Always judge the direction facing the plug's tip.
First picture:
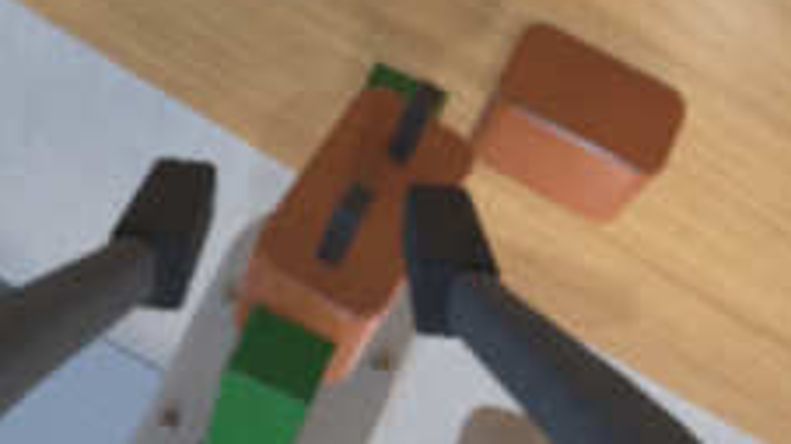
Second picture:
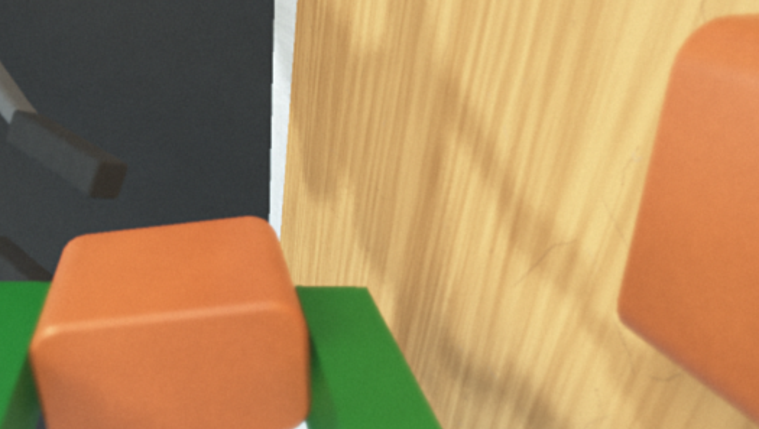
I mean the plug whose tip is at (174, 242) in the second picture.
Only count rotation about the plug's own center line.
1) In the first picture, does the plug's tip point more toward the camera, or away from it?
toward
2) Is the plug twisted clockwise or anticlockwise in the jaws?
clockwise
